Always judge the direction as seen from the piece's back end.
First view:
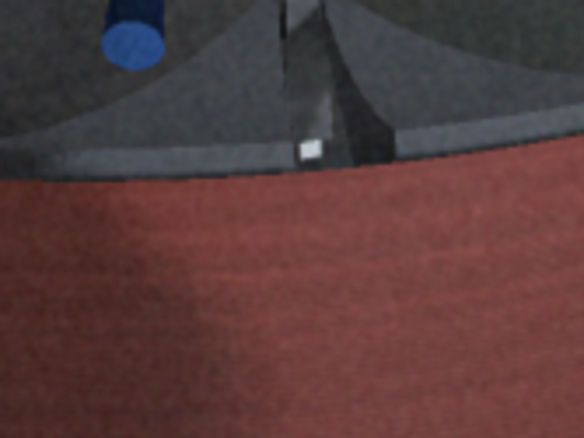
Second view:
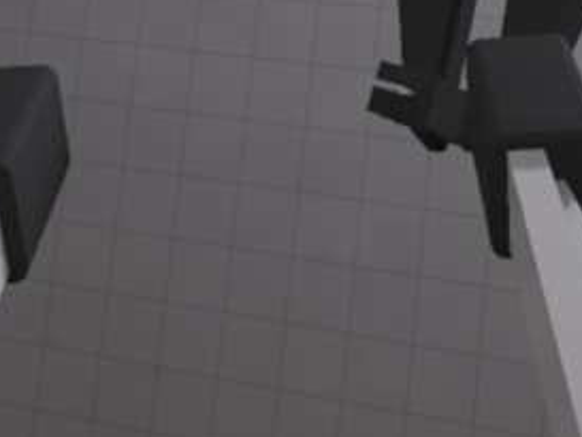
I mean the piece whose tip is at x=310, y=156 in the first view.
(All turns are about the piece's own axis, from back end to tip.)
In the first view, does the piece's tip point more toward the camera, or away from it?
Away
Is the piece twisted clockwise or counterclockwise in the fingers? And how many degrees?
Counterclockwise, 10 degrees
